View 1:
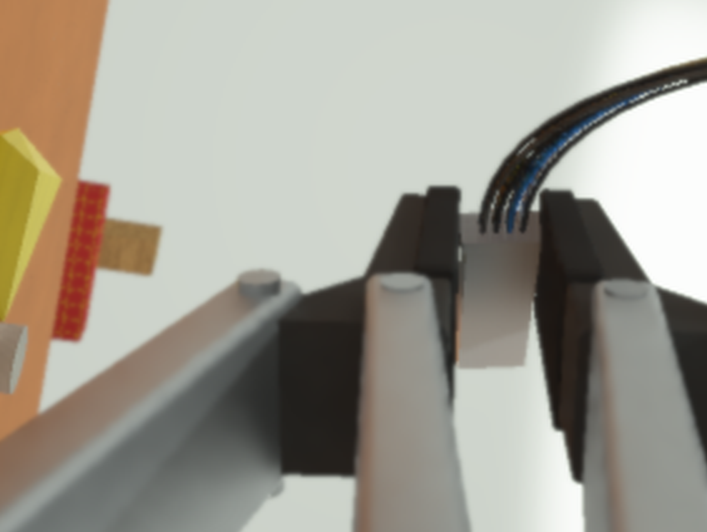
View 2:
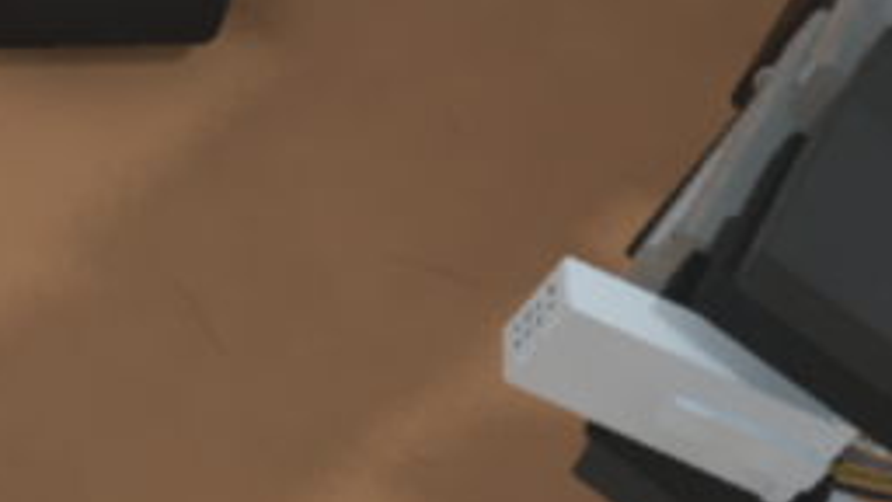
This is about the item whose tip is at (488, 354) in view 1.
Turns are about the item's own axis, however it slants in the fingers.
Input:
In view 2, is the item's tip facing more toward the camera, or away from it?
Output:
Toward
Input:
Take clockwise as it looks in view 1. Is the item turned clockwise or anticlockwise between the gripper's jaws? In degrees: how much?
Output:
Anticlockwise, 7.0 degrees
